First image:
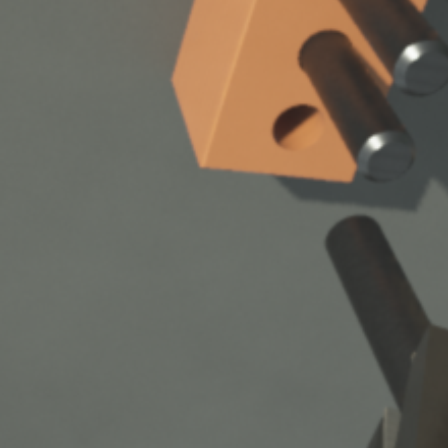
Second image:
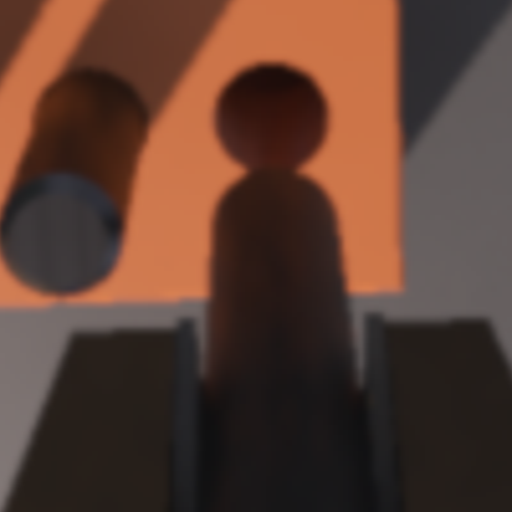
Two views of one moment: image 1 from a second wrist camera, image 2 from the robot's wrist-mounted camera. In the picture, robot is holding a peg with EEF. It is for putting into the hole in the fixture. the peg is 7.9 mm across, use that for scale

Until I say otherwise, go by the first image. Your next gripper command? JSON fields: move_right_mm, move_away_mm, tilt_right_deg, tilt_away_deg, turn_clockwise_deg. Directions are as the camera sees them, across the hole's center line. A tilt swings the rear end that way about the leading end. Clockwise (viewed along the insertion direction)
{"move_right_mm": 0.0, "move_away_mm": 0.0, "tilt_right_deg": 0, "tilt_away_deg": 0, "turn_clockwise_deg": 0}
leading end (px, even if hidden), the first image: (350, 233)
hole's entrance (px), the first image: (298, 127)
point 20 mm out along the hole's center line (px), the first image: (335, 202)
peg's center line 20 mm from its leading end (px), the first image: (400, 335)
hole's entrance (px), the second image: (271, 118)
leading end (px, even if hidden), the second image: (275, 224)
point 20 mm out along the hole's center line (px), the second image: (274, 192)
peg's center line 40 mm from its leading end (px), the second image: (285, 477)
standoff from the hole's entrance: 27 mm
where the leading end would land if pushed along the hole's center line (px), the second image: (271, 119)
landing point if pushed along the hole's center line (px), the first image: (298, 127)
